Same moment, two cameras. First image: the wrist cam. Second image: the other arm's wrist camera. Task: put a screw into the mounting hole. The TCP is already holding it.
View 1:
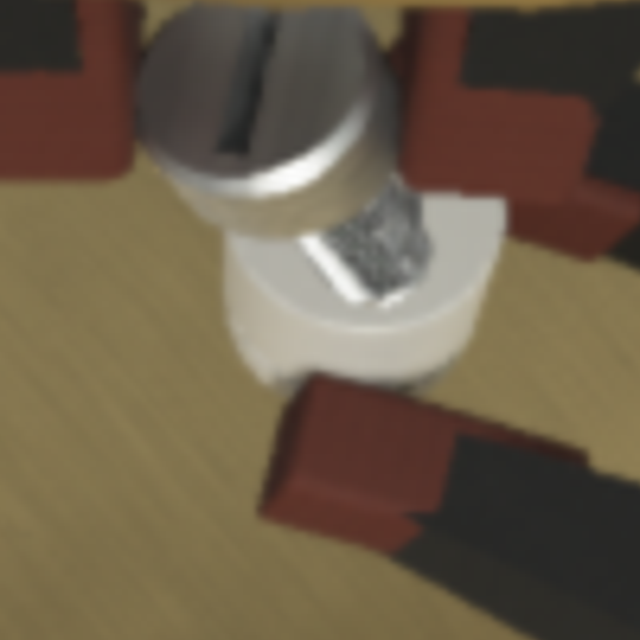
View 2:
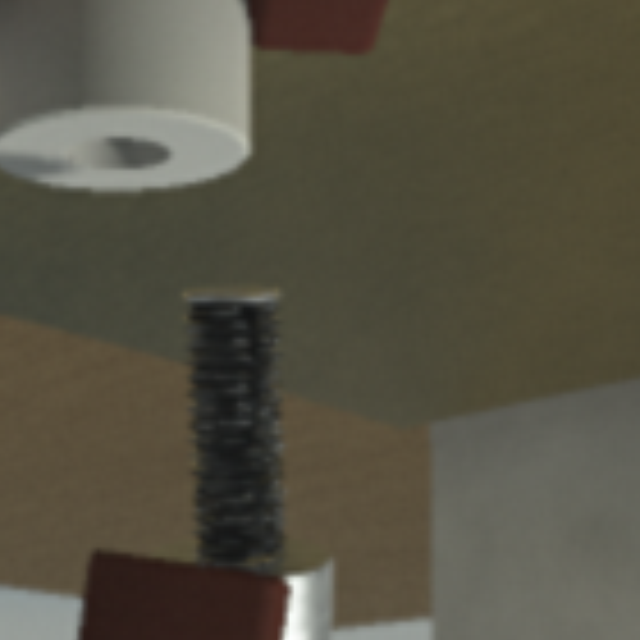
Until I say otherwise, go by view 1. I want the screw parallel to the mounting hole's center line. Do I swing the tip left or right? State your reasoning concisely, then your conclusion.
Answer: Tip at (378, 258)
30 mm back along its center line: (250, 78)
If it were straight, that would be at (412, 79)
The difference has a component of 160.7 px left
At about 17.51 px/mm, that's 160.7 / 17.51 = 9.2 mm
Its rear end leans asin(9.2 / 30) = 18° that way, so its tip points right
Answer: left
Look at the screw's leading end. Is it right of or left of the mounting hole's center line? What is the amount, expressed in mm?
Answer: 1.6 mm right
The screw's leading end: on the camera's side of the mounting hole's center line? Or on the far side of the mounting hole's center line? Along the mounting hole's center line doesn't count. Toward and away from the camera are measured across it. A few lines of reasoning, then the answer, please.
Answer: View 1: tip at (378, 258), mounting hole at (365, 204)
View 2: tip at (231, 290), mounting hole at (117, 154)
Let g be the gap along the axis, d the offset away from view 1's camera, and s the offset to the right in view 1
s ≈ 1.6 mm
In view 1 it looks -3.7 mm out along the axis: 0.39 g + 0.92 d - 0.01 s = -3.7
In view 2 it looks 10.9 mm out along the axis: 0.95 g + 0.02 d - 0.31 s = 10.9
Solving: g = 12.2 mm, d = -9.2 mm
Answer: camera's side
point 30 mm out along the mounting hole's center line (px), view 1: (393, 34)
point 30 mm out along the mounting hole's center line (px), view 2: (117, 512)
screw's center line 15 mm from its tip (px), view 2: (237, 472)
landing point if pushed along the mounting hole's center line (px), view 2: (230, 147)
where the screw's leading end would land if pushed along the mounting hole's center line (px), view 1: (367, 313)
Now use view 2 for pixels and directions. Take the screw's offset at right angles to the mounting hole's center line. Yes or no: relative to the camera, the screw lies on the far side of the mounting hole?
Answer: No
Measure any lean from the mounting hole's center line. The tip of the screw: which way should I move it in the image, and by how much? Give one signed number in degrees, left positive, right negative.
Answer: -2°
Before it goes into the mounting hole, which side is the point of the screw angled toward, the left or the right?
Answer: It's angled toward the left.
